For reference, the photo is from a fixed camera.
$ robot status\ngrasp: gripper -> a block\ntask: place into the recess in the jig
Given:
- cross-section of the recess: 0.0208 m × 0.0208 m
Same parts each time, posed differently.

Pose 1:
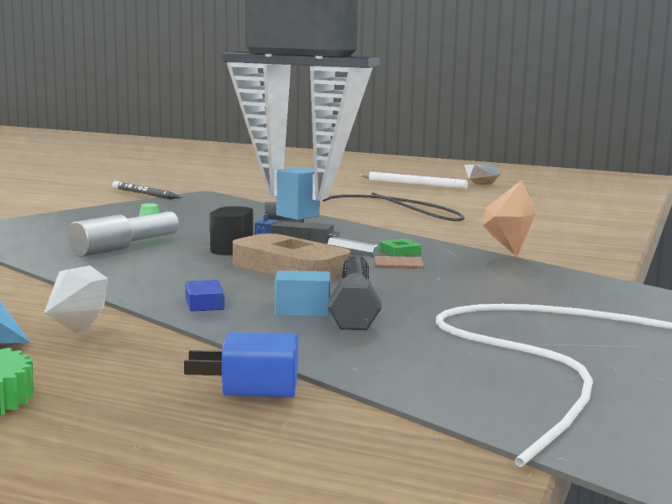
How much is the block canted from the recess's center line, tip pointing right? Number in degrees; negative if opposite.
0
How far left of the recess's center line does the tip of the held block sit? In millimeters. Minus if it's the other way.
-3
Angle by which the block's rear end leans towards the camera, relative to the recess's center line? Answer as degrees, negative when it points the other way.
0
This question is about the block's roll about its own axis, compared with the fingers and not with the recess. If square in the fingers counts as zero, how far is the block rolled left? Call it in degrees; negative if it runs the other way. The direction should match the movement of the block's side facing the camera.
+22
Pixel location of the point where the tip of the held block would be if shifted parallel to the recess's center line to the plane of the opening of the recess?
[297, 245]

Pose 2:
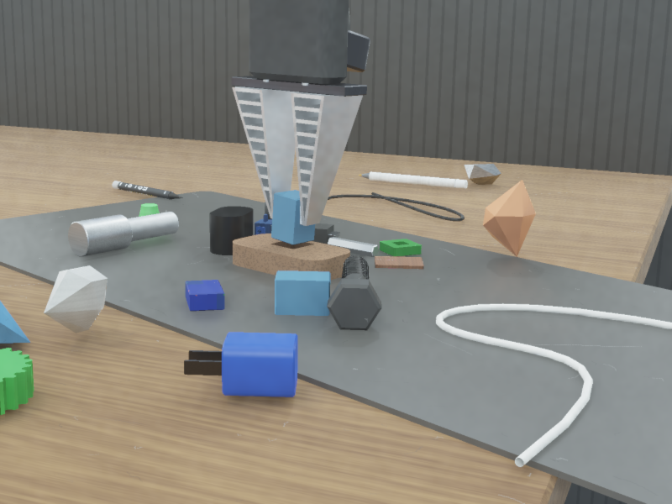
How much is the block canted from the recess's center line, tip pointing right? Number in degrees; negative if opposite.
-3
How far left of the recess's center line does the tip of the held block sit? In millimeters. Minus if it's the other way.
0
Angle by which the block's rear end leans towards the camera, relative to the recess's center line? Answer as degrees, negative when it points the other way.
+3
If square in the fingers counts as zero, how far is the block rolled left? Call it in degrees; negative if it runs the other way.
0
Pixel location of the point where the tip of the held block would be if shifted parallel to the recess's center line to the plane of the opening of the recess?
[292, 244]

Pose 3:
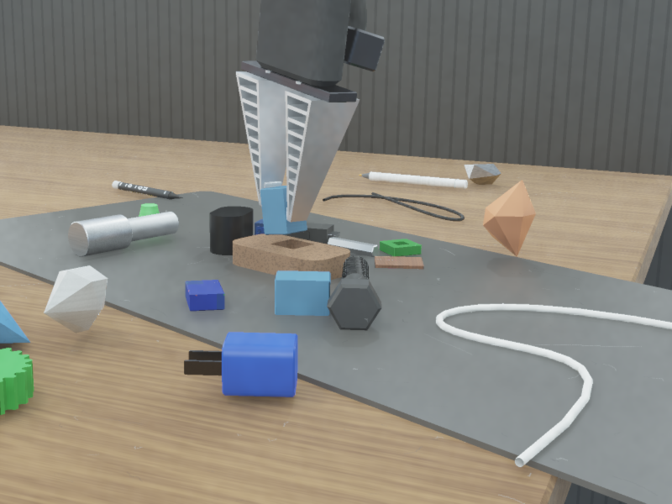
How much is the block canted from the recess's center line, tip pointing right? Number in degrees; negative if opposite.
+6
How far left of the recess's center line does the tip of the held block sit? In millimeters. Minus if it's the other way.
+4
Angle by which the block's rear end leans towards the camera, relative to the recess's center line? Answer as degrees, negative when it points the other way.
-7
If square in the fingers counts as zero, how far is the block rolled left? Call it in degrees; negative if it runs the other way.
-15
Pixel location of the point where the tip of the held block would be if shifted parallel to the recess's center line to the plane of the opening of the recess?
[285, 243]

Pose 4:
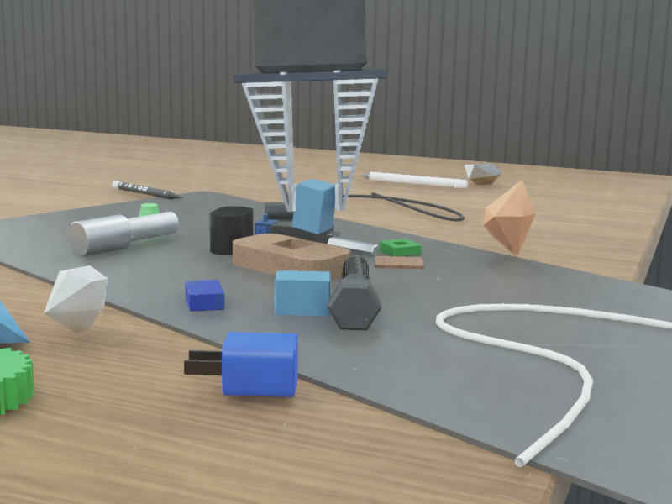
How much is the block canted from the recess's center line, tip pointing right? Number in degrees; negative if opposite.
-6
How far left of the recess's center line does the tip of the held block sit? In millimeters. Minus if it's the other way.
-13
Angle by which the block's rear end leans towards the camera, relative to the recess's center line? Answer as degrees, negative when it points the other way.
+5
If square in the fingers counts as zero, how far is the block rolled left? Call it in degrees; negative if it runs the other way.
+25
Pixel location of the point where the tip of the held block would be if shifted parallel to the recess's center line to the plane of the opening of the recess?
[312, 240]

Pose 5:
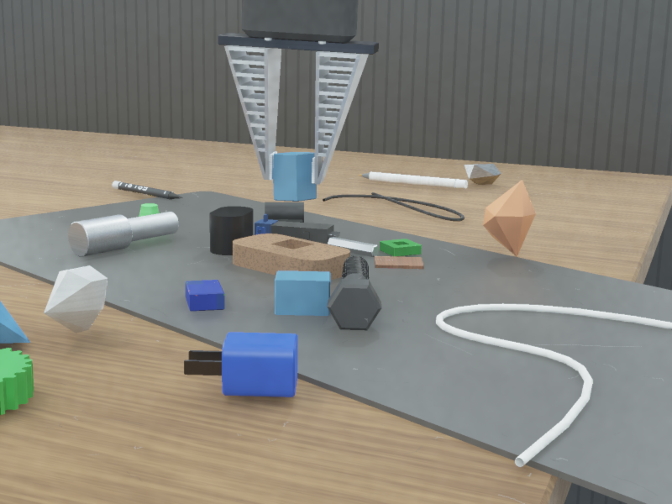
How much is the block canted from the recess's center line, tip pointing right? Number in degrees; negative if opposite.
+2
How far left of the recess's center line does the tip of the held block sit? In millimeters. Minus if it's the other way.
-2
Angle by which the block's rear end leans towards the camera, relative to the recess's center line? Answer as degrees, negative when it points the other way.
-5
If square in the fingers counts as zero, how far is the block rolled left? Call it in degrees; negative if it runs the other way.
+27
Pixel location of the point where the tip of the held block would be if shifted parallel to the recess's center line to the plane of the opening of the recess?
[294, 243]

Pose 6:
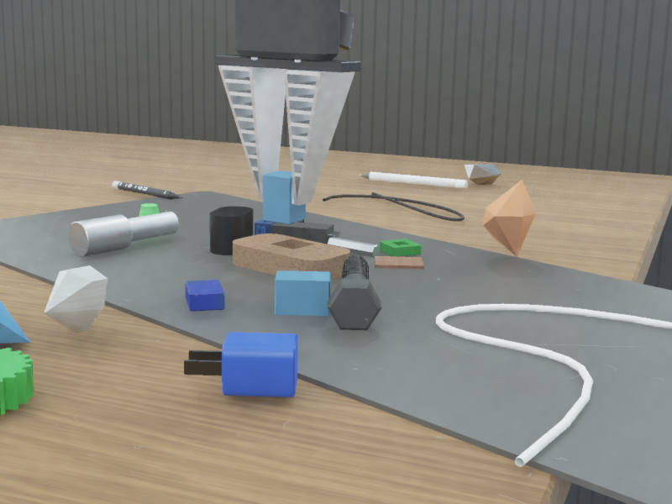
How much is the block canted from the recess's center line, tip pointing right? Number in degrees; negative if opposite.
0
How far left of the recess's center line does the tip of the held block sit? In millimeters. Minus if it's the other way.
+5
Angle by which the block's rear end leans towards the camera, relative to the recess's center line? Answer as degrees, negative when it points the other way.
0
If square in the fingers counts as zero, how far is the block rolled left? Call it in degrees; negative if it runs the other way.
-6
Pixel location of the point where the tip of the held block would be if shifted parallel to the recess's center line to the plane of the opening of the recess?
[284, 246]

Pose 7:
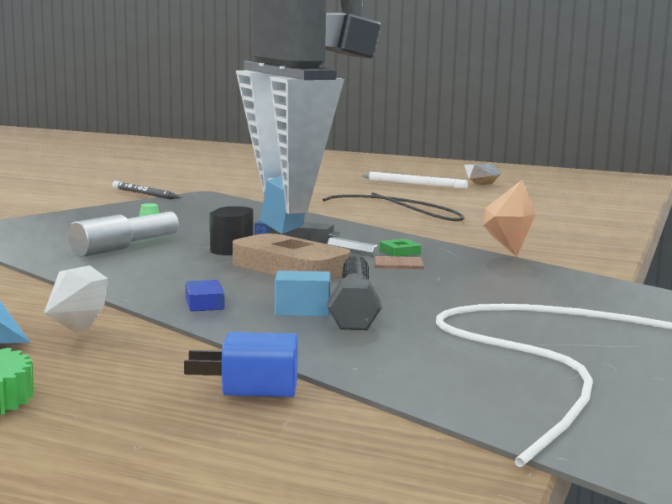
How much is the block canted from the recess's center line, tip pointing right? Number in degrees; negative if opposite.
-9
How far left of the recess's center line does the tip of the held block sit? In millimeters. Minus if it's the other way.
+7
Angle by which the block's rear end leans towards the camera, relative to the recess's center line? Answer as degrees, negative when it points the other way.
+17
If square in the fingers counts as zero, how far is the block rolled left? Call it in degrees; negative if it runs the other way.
-25
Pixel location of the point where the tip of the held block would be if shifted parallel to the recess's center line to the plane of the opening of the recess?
[281, 244]

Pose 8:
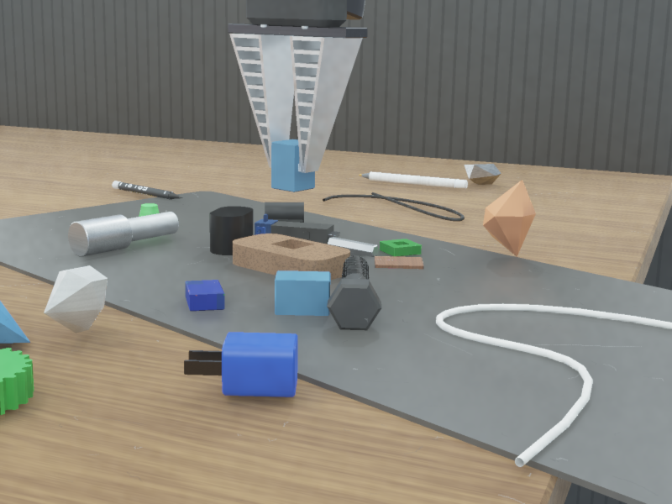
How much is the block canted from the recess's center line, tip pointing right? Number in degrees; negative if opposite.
0
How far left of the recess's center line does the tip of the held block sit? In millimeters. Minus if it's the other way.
0
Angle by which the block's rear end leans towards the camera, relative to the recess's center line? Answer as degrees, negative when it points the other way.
0
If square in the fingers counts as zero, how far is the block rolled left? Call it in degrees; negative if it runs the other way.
0
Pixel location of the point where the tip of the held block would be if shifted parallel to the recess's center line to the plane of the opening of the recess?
[292, 244]
